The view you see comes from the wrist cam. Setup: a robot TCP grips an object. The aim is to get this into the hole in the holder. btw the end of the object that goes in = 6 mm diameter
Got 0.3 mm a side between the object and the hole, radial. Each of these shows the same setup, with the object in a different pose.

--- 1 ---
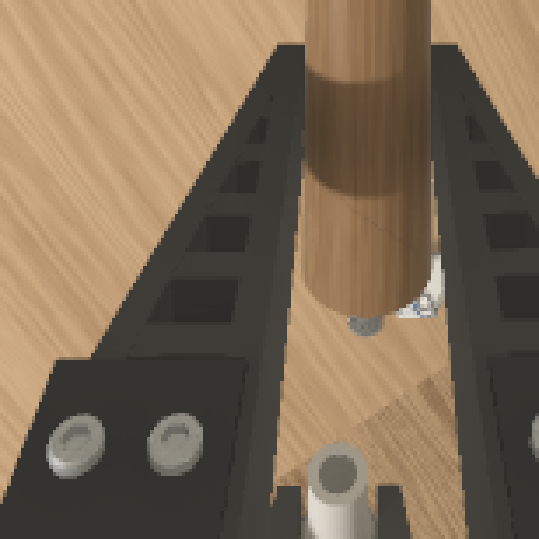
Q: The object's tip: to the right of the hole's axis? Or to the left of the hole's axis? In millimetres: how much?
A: 5 mm right
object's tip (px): [365, 322]

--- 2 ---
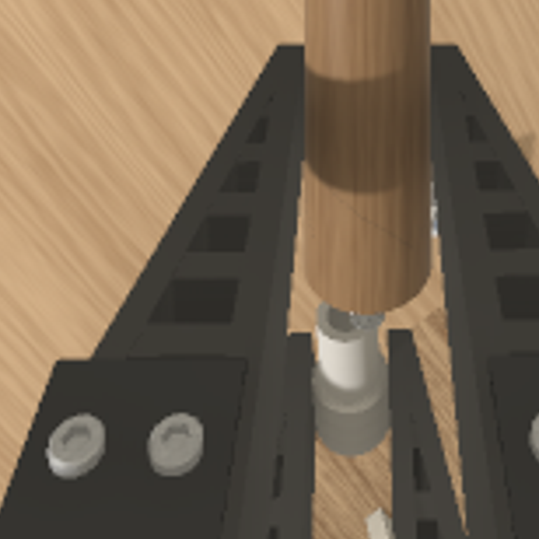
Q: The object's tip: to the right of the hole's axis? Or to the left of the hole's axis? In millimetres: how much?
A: 3 mm right
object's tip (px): [367, 315]

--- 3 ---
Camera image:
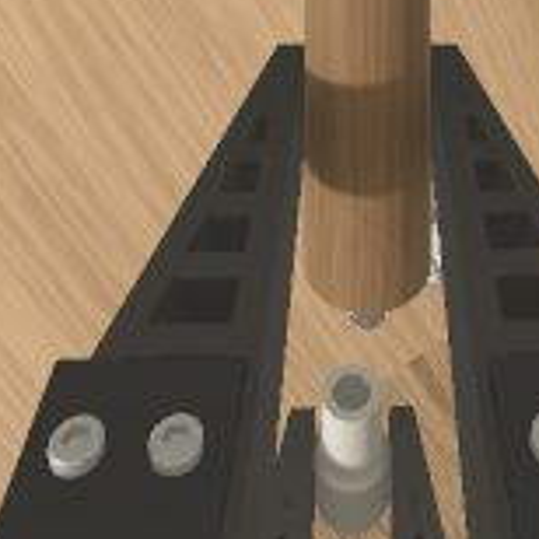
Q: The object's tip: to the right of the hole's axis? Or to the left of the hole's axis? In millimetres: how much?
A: 3 mm right
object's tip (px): [367, 315]

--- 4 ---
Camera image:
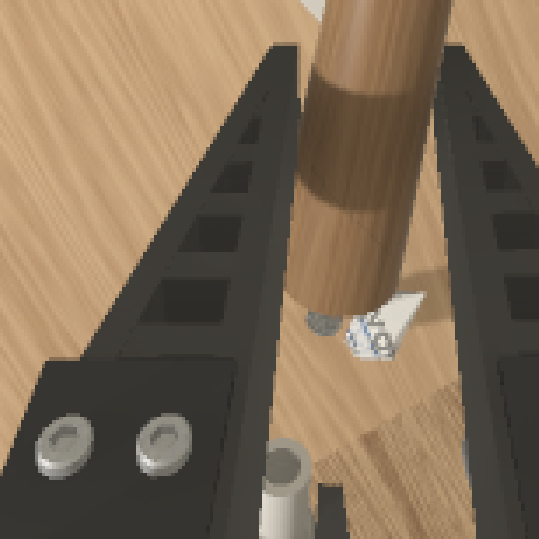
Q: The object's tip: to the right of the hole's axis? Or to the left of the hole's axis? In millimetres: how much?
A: 5 mm right
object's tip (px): [323, 322]

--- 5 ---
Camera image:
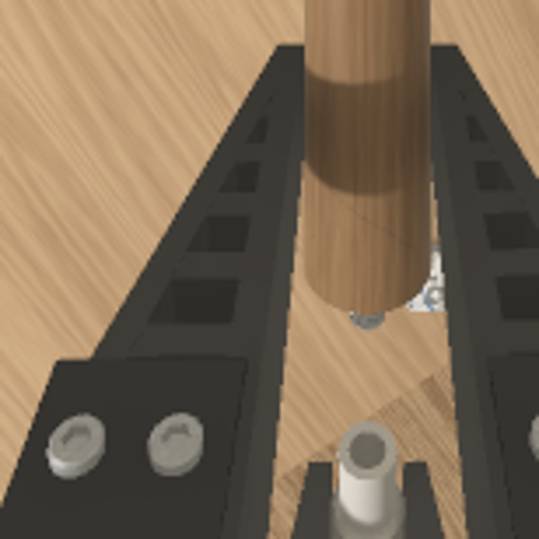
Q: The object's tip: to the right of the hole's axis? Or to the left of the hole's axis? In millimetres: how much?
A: 0 mm
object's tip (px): [367, 315]

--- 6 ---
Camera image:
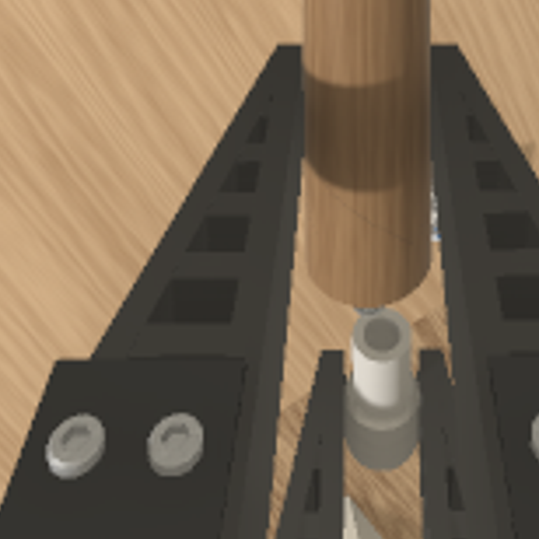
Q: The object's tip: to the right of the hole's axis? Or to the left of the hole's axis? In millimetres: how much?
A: 2 mm left
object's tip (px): [368, 302]

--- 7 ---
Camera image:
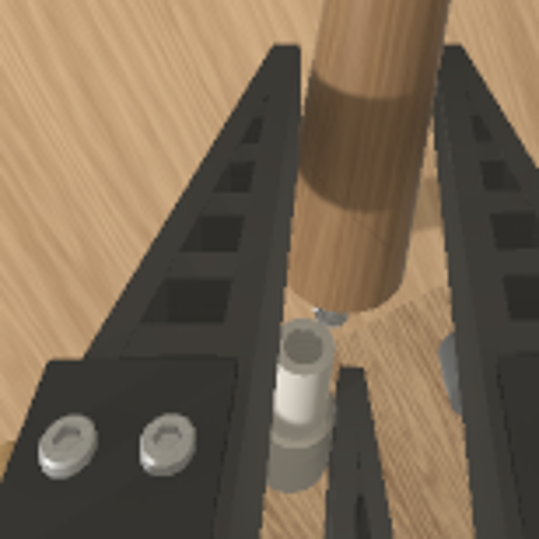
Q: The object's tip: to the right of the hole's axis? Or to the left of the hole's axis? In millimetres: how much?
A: 4 mm right
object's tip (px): [331, 313]

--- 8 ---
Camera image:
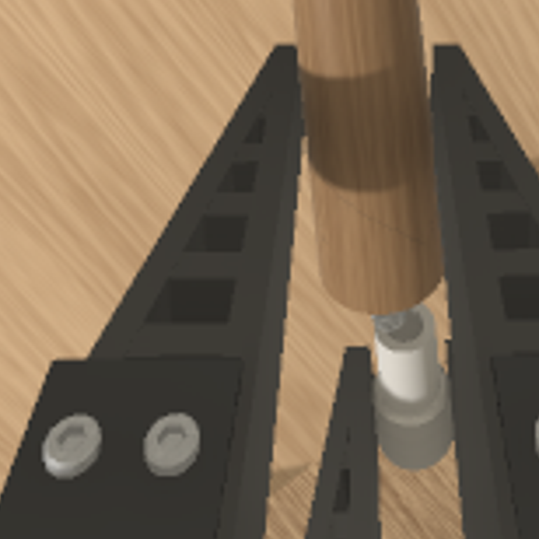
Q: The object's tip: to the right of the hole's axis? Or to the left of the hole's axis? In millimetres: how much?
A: 2 mm left
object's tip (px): [389, 316]
